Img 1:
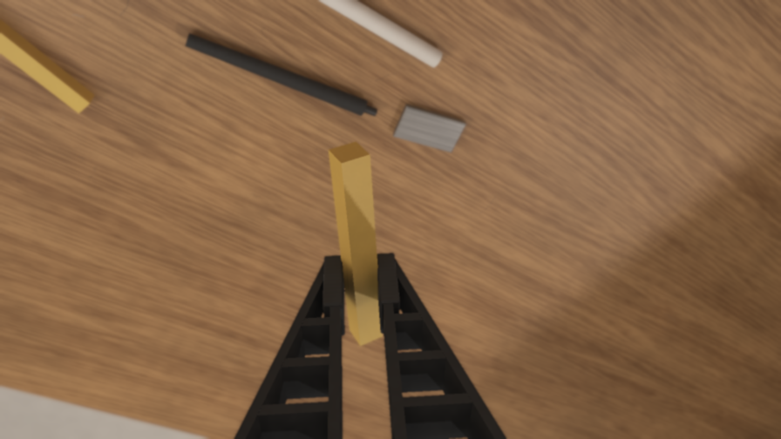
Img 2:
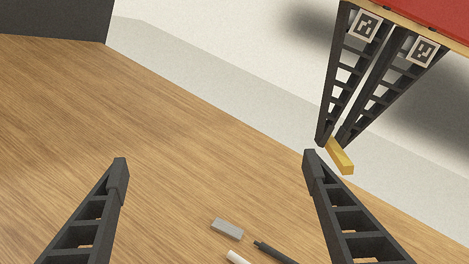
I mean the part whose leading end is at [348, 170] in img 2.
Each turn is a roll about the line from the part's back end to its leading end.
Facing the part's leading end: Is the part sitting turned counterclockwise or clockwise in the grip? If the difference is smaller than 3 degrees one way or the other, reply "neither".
Counterclockwise
